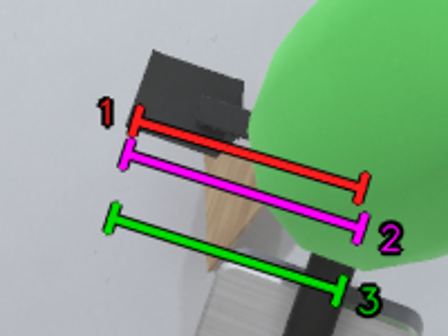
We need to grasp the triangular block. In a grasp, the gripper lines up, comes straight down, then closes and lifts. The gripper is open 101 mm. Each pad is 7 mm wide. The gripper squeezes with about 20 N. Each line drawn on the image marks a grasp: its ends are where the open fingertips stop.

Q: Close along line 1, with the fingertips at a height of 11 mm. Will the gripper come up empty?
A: No.
